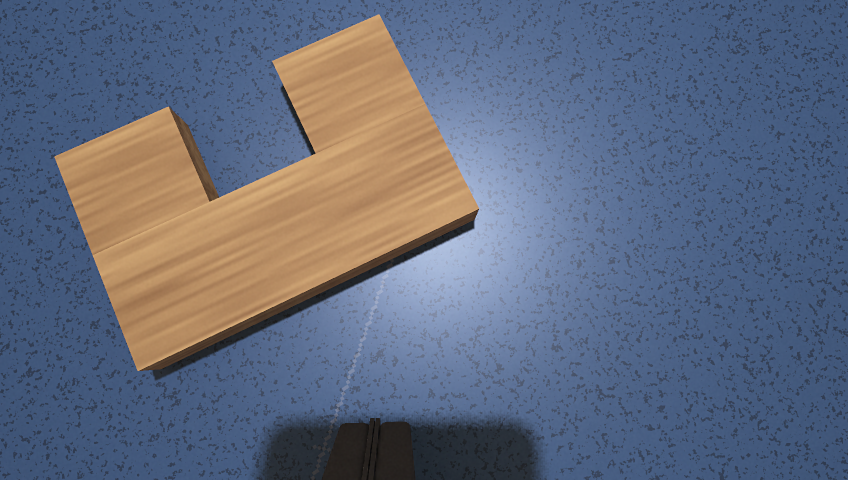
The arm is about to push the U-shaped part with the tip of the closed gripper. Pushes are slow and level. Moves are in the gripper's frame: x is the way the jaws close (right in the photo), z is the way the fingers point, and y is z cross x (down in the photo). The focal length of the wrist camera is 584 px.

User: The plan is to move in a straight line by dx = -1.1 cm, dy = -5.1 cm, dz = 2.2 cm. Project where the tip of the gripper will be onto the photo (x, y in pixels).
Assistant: [324, 188]

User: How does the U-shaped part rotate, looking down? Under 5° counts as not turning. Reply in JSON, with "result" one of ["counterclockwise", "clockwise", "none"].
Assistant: {"result": "counterclockwise"}

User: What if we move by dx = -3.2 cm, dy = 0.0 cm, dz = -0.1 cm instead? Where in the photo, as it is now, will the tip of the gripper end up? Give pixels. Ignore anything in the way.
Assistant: [220, 453]
